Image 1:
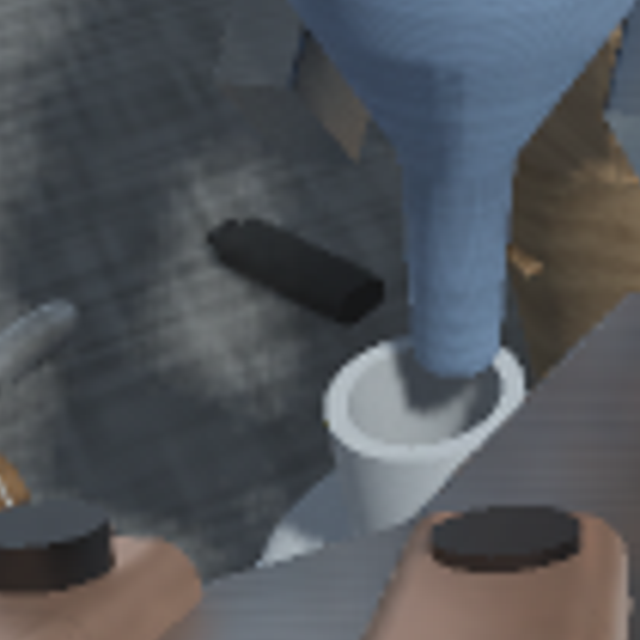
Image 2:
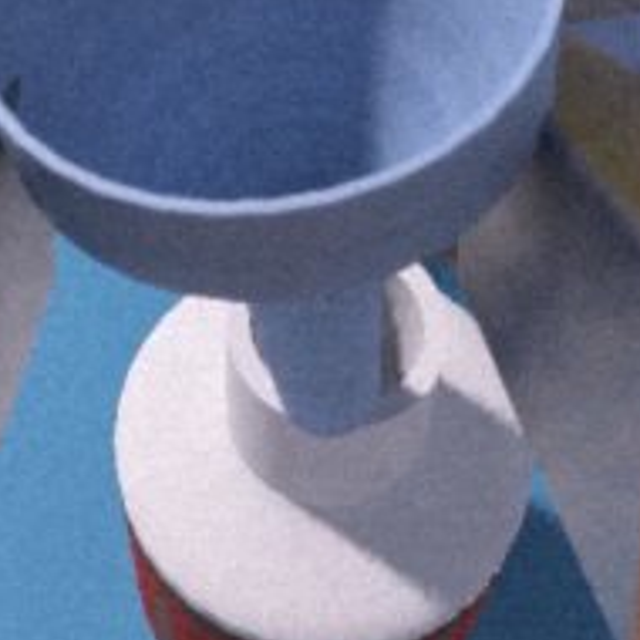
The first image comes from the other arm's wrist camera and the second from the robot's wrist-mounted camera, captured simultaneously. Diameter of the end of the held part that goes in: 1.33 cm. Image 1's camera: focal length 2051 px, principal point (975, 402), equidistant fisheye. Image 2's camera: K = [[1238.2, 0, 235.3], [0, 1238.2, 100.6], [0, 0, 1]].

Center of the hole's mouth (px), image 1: (424, 394)
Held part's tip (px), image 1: (456, 347)
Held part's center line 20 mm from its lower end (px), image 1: (456, 216)
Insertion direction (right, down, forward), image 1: [-0.03, 0.77, 0.63]
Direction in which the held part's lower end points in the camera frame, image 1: [-0.16, 0.75, 0.64]
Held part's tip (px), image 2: (329, 389)
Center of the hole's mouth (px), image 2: (336, 323)
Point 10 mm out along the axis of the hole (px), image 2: (343, 276)
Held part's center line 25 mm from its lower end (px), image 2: (307, 266)
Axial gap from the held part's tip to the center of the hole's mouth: 1 mm
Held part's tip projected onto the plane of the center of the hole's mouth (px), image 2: (328, 393)
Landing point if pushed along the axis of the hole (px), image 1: (456, 353)
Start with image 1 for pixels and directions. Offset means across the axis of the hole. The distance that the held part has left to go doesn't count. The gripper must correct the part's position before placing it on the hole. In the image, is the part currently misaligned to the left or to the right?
To the right
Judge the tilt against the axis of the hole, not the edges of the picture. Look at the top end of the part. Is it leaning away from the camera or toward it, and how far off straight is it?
Toward the camera, 3 degrees
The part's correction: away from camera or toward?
Toward the camera.
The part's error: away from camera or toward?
Away from the camera.
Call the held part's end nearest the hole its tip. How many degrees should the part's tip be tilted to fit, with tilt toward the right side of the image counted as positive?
7°
